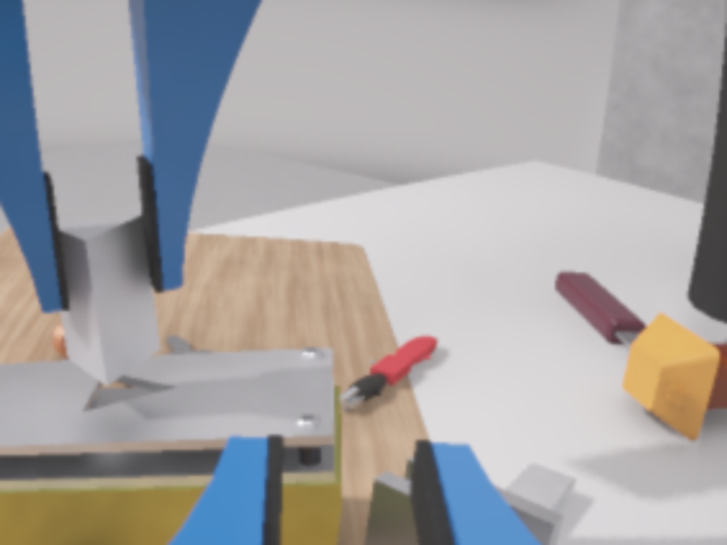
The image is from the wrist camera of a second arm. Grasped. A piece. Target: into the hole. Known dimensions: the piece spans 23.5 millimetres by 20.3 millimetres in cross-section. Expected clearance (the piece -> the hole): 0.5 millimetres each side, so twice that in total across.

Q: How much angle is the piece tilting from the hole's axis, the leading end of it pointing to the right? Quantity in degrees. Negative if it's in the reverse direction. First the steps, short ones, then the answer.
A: Leading end at (111, 364)
30 mm back along its center line: (94, 245)
If it were straight, that would be at (94, 245)
The difference has a component of 0.0 px to the right
At about 4.28 px/mm, that's 0.0 / 4.28 = 0.0 mm
Its rear end leans asin(0.0 / 30) = 0° that way
=> 0

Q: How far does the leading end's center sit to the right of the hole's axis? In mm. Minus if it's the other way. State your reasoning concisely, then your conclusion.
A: Leading end at (111, 364), hole at (121, 389)
Gap along the axis ≈ 9.3 mm
Pushed straight in, it lands at (116, 398)
Its miss has a component of 5.4 px to the left
Scale that way ≈ 3.98 px/mm
Offset = 5.4 / 3.98 = 1.4 mm
=> -1.4

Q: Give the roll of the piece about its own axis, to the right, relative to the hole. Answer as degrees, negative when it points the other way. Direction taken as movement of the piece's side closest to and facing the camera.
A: 38

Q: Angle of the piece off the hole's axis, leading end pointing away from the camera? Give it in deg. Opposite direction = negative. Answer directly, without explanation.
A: 0

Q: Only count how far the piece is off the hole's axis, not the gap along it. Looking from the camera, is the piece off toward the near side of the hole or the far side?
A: Near side

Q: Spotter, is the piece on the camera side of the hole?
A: Yes
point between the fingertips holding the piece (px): (110, 296)
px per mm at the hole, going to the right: 3.9
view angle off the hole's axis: 67°
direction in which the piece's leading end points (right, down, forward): [0.08, 0.89, 0.45]
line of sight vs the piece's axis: 69°
